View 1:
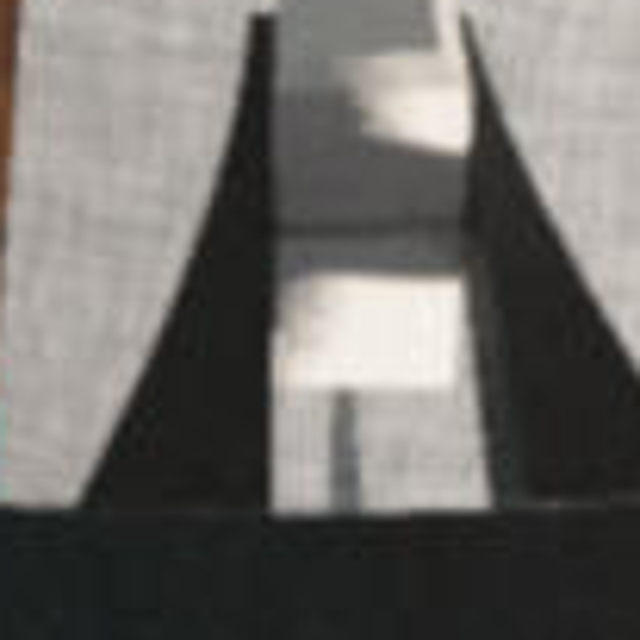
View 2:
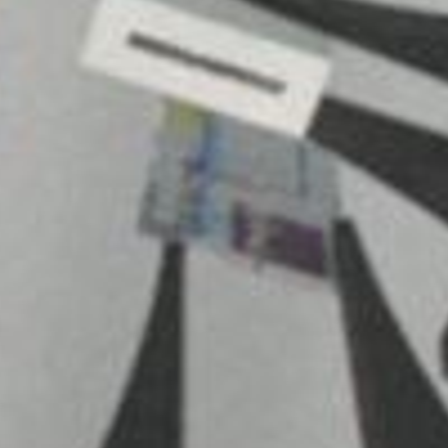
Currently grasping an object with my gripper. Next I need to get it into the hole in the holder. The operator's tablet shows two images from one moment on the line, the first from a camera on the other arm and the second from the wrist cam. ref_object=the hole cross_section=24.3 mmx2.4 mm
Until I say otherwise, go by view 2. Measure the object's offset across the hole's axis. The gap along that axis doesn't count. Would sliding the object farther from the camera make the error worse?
Yes
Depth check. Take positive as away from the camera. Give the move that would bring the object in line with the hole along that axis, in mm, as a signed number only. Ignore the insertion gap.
-1.4
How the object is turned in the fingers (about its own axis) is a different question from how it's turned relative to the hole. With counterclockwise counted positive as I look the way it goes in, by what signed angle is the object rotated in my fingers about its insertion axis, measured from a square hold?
-22°
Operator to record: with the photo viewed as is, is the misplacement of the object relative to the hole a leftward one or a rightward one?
Rightward
